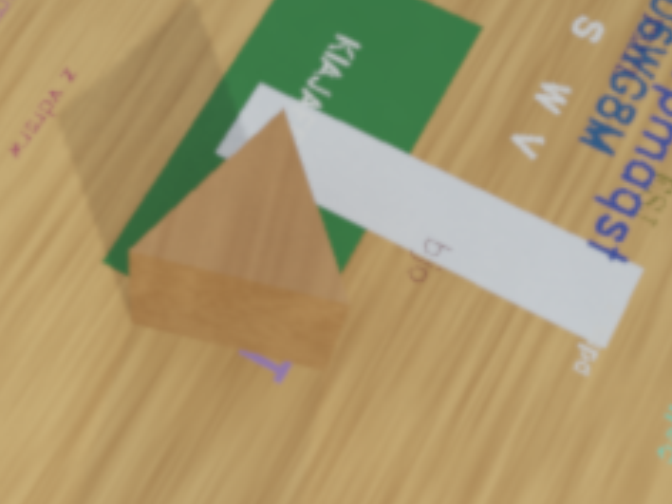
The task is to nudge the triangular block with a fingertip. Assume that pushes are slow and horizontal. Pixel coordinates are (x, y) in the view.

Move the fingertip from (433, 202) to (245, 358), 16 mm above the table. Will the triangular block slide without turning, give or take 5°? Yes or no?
No
